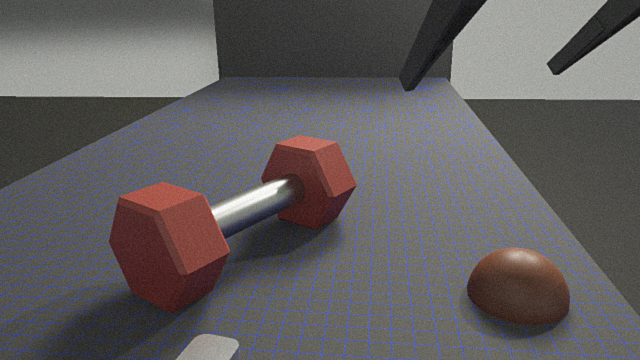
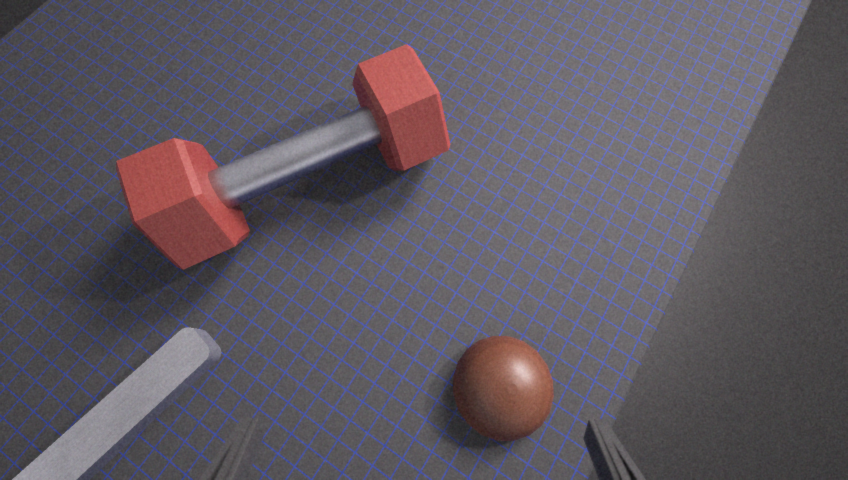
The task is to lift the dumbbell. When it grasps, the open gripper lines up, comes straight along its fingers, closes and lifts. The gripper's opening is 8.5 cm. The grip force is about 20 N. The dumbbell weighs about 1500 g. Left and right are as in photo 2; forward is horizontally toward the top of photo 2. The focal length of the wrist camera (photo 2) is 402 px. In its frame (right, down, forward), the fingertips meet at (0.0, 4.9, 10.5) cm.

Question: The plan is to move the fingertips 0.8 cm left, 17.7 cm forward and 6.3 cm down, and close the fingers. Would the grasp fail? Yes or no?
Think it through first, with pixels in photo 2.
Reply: Open fingertips: (330, 55) and (486, 56)
Their height above the table: 7.2 cm
Way in: clear.
Between the pads: nothing. They close 0.6 cm to the side of it.
Answer: Yes
